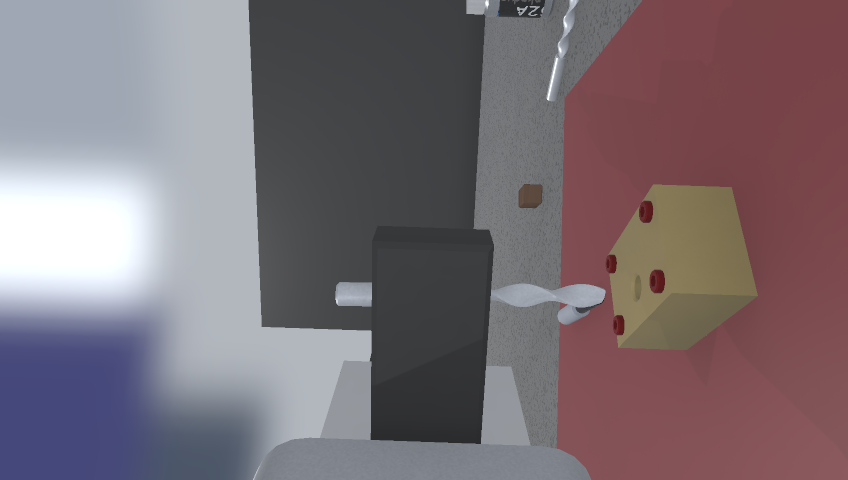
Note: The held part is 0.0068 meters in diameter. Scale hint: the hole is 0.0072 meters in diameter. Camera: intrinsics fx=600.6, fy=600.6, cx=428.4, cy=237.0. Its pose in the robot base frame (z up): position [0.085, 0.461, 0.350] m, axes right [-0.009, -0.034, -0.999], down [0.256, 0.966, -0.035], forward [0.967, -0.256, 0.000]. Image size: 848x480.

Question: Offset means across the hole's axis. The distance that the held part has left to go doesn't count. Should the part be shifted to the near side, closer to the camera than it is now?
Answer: No

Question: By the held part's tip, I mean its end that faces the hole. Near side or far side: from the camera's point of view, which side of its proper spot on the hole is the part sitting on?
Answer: Near side

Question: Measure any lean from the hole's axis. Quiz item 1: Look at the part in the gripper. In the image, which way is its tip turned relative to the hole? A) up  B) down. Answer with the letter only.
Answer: A

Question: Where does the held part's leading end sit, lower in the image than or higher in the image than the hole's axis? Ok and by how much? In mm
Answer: 2.8 mm lower

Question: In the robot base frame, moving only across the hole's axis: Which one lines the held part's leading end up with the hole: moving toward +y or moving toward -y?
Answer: -y

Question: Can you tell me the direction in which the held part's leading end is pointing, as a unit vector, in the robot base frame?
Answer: [0.01, -0.03, -1.00]

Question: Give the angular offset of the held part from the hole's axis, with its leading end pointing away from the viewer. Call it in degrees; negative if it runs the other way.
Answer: 1

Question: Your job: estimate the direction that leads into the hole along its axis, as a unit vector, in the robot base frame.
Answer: [0.00, 0.00, -1.00]

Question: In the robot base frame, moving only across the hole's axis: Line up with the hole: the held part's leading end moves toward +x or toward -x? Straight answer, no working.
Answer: +x

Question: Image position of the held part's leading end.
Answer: (602, 295)

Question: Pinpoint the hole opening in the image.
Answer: (636, 287)

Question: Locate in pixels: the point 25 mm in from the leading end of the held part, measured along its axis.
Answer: (515, 295)

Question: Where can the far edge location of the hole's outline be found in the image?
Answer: (631, 287)

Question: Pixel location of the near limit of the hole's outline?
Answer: (640, 287)

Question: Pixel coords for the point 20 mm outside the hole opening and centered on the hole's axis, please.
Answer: (567, 285)

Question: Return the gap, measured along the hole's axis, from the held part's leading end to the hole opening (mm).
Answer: 10.4

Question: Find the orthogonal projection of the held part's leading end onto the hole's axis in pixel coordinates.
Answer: (600, 286)
